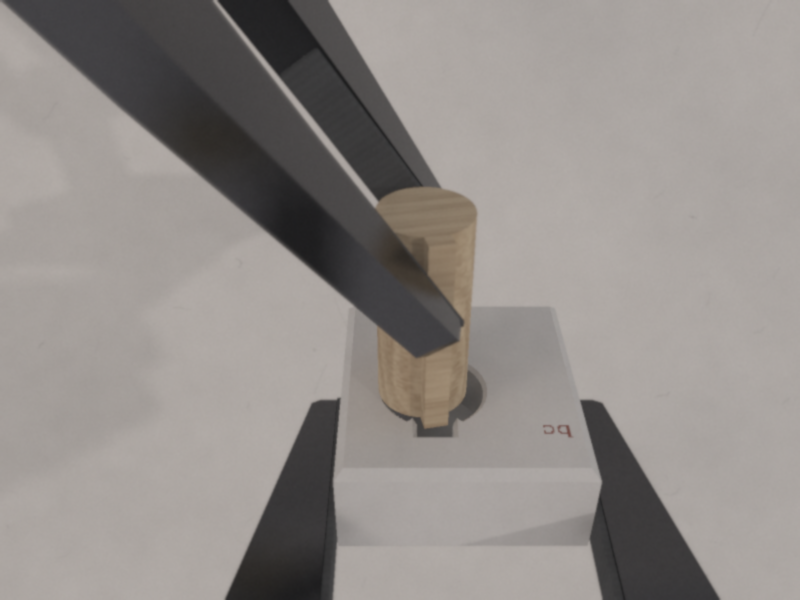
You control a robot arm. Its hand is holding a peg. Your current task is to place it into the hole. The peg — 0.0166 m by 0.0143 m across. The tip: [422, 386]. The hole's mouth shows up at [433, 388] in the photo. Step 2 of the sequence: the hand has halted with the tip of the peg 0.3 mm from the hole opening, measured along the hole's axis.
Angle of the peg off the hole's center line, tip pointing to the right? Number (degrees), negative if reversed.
0
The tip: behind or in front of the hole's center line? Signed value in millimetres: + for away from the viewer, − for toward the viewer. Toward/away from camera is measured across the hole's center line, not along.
0
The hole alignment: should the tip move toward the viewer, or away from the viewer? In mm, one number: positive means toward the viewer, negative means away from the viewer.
0
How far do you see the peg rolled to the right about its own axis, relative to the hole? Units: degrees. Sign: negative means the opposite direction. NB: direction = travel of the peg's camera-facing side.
12
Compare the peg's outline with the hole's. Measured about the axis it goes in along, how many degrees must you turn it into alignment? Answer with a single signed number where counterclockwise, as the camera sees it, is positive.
-12 degrees
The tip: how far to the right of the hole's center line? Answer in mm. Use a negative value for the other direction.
-2
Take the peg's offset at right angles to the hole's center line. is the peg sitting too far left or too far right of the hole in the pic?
too far left
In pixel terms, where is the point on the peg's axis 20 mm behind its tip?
[424, 285]
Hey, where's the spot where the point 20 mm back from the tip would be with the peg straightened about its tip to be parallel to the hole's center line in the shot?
[424, 285]
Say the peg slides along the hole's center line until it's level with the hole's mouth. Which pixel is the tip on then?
[422, 388]
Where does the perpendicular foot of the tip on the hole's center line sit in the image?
[433, 387]
